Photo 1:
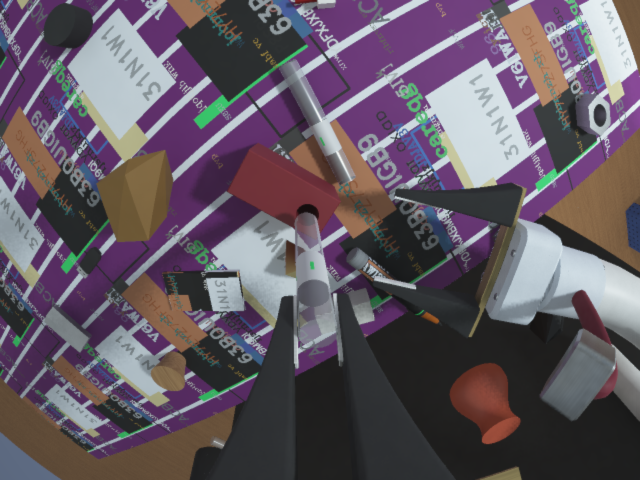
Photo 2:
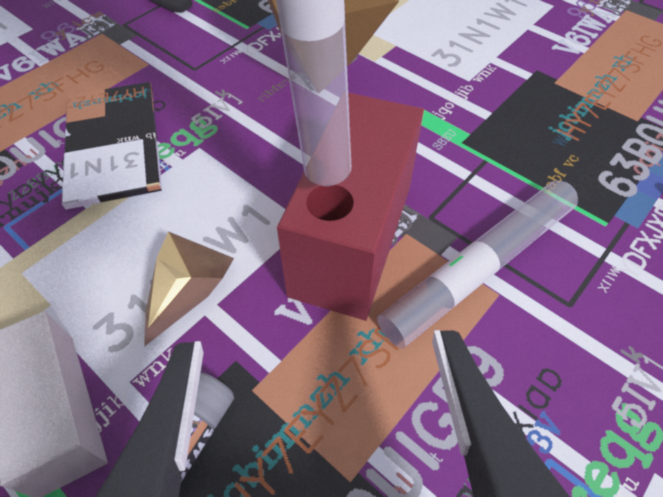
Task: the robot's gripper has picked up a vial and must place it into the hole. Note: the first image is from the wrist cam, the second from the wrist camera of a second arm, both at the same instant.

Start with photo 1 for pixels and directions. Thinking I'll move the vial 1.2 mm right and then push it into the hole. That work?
Not yet. Swing the vial's rear end 4° to the near side, pivoting on its tip. Then make that move, and push it straight in.
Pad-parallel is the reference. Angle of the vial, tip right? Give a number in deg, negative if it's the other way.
-2
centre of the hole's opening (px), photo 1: (307, 215)
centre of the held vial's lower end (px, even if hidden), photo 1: (306, 222)
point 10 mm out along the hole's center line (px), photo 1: (307, 219)
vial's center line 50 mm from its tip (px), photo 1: (310, 261)
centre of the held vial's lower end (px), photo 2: (327, 169)
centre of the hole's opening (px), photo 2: (330, 202)
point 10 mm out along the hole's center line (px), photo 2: (329, 182)
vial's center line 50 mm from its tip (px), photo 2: (313, 29)
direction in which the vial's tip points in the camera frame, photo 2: [0.07, 0.53, 0.84]
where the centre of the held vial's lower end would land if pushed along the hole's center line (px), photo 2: (328, 199)
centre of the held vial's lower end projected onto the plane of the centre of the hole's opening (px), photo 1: (305, 215)
